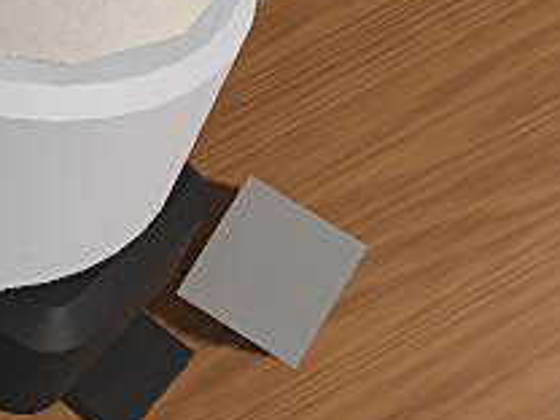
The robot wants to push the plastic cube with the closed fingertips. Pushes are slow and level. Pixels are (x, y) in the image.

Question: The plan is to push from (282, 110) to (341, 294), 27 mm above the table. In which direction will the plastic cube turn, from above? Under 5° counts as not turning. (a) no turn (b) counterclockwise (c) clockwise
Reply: c

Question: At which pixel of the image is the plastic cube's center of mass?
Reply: (273, 273)
